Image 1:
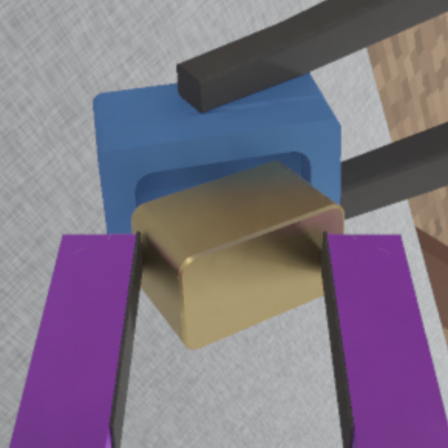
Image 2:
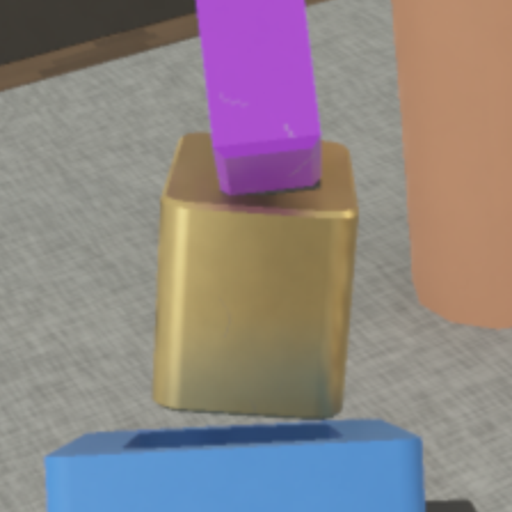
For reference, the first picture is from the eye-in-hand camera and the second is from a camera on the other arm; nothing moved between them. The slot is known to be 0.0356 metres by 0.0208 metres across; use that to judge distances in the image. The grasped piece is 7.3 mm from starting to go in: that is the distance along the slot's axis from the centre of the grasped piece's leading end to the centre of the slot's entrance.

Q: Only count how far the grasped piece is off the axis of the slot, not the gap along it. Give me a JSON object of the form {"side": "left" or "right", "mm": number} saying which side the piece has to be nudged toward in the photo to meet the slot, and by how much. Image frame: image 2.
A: {"side": "left", "mm": 2.1}
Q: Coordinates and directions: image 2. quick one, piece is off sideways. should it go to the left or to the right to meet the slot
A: to the left
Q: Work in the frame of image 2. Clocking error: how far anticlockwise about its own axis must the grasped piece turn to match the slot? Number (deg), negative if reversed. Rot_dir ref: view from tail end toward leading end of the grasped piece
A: 2
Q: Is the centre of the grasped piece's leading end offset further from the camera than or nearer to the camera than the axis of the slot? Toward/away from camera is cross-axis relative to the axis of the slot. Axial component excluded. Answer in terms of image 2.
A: Further
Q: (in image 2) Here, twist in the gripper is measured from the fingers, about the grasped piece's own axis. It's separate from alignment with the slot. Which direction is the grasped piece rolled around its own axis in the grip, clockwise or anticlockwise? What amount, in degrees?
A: Anticlockwise, 3°
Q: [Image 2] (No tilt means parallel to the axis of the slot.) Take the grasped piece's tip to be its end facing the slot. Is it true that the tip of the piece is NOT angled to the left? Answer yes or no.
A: no
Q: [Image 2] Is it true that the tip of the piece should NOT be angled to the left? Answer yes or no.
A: yes
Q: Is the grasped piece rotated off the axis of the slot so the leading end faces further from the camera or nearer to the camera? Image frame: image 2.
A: Further
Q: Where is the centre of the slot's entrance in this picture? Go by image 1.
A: (225, 204)
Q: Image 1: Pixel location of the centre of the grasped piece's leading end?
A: (212, 222)
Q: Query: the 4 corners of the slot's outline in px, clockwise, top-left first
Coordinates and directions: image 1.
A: (132, 175), (311, 148), (310, 231), (142, 259)
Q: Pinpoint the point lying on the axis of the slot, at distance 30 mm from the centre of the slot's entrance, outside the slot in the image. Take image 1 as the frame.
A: (259, 313)
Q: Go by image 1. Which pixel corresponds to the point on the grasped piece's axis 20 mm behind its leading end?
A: (267, 276)
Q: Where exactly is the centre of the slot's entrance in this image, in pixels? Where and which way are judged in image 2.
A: (233, 435)
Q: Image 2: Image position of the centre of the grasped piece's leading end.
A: (250, 361)
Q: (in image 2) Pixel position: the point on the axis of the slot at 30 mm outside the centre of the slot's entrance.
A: (219, 136)
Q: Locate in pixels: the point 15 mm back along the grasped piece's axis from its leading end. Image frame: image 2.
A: (259, 219)
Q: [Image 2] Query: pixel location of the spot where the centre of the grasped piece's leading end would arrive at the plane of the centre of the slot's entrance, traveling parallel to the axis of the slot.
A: (253, 432)
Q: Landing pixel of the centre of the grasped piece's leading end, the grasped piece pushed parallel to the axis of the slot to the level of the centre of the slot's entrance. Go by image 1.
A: (206, 199)
